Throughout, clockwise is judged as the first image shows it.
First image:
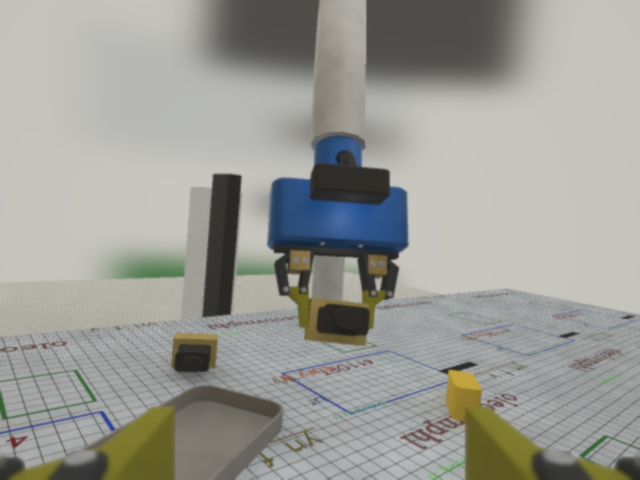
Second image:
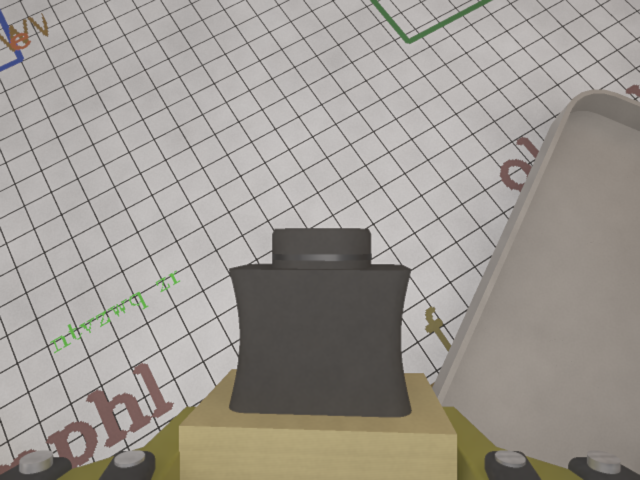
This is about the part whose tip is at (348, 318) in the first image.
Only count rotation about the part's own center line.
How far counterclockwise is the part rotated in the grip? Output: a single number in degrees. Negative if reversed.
-4
